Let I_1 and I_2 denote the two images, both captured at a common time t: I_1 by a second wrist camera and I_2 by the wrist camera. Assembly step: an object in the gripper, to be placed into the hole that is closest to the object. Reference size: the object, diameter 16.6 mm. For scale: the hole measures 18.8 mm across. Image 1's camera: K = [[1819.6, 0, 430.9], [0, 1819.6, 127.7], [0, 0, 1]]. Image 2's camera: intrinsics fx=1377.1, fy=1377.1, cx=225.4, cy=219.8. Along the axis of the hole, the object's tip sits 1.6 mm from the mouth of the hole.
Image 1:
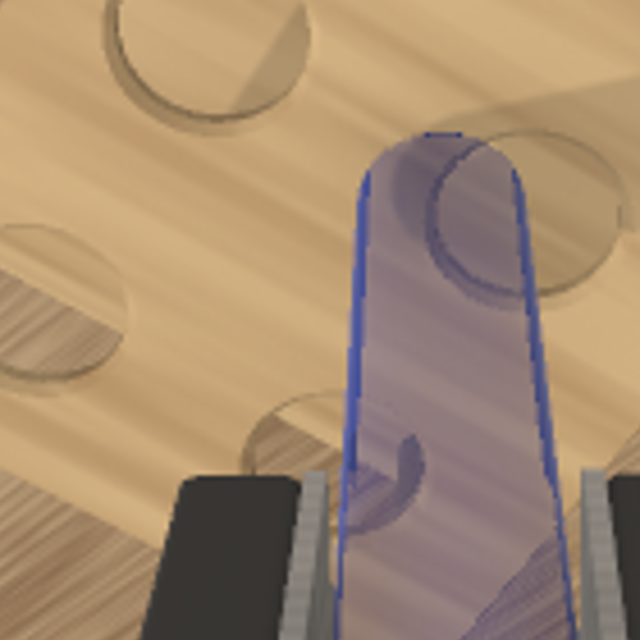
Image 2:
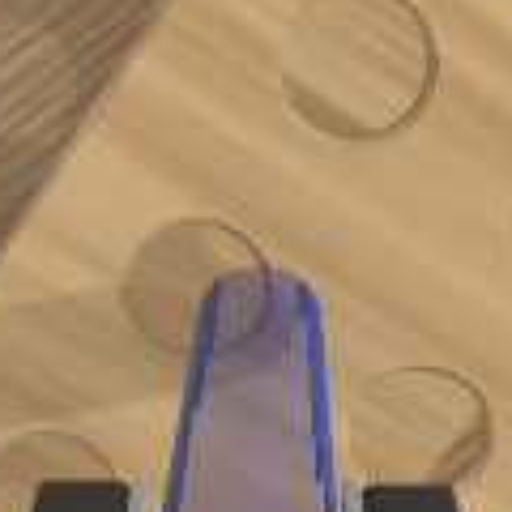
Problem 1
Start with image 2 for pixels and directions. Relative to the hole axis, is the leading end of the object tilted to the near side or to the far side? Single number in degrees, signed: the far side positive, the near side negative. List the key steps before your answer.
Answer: Leading end at (259, 322)
50 mm back along its center line: (250, 500)
If it were straight, that would be at (264, 502)
The difference has a component of 1.5 px to the near side
At about 9.31 px/mm, that's 1.5 / 9.31 = 0.2 mm
Its rear end leans asin(0.2 / 50) = 0° that way
Final answer: 0
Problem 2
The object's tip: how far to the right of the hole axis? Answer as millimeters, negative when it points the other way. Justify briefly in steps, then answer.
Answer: Leading end at (259, 322), hole at (194, 294)
Gap along the axis ≈ 1.6 mm
Pushed straight in, it lands at (259, 318)
Its miss has a component of 65.9 px right
Scale that way ≈ 7.53 px/mm
Offset = 65.9 / 7.53 = 8.8 mm
Final answer: 8.8
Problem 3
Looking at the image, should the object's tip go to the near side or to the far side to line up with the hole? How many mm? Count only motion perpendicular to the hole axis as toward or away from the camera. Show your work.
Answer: Image 2: leading end at (259, 322), hole at (194, 294)
Image 1: leading end at (441, 202), hole at (528, 223)
Let g be the gap along the axis, d the offset away from image 2's camera, and s the offset to the right in image 2
s ≈ 8.7 mm
In image 2 it looks 2.8 mm out along the axis: 0.33 g + 0.94 d - 0.07 s = 2.8
In image 1 it looks -2.6 mm out along the axis: 0.48 g - 0.87 d - 0.08 s = -2.6
Solving: g = 1.6 mm, d = 3.1 mm
Final answer: near side, 3.1 mm
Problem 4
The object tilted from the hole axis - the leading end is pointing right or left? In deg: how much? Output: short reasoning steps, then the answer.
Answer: Leading end at (259, 322)
50 mm back along its center line: (250, 500)
If it were straight, that would be at (264, 502)
The difference has a component of 14.0 px left
At about 10.3 px/mm, that's 14.0 / 10.3 = 1.4 mm
Its rear end leans asin(1.4 / 50) = 2° that way, so its leading end points right
Final answer: right, 2°
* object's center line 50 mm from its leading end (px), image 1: (451, 524)
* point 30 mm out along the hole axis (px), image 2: (184, 382)
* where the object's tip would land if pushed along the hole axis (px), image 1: (441, 195)
